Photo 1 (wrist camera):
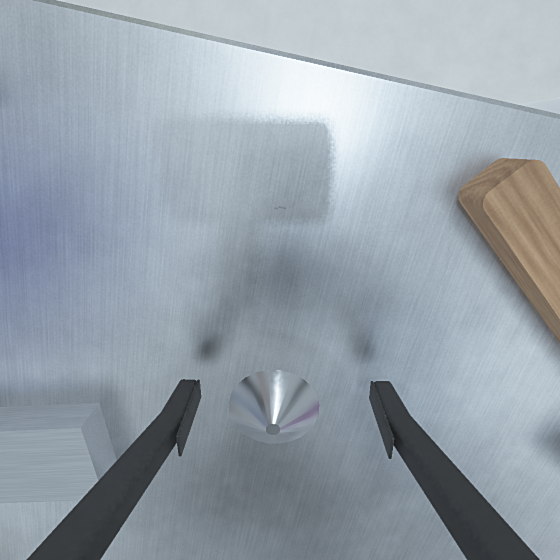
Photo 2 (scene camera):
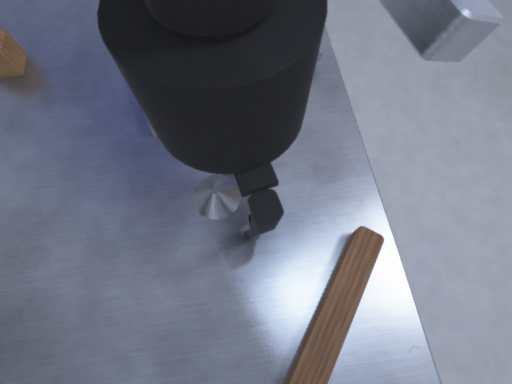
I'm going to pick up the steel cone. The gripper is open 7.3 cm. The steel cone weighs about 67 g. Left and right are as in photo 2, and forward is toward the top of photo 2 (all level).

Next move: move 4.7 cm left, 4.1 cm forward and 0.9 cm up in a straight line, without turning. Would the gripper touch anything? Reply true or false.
false
